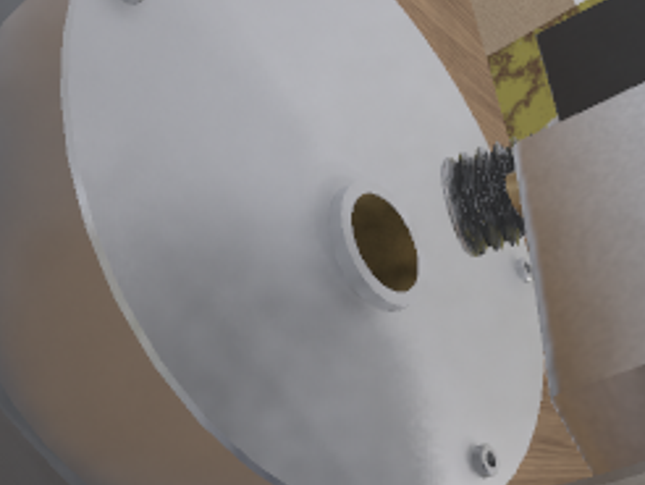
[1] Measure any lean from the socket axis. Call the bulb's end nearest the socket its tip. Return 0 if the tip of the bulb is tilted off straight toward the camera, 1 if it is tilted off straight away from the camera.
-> 0
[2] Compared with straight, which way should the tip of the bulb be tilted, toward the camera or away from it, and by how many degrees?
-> Away from the camera, 13°
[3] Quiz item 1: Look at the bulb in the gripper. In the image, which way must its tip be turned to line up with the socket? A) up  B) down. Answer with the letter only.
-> B
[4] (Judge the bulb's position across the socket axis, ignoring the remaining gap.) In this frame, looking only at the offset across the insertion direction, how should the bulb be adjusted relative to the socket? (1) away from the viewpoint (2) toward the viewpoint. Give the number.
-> 1
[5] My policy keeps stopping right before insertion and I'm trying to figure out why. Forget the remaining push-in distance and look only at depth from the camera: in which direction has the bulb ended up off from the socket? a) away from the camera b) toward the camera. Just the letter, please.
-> b
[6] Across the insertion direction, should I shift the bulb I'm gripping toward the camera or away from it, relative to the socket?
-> I should shift it away from the camera.
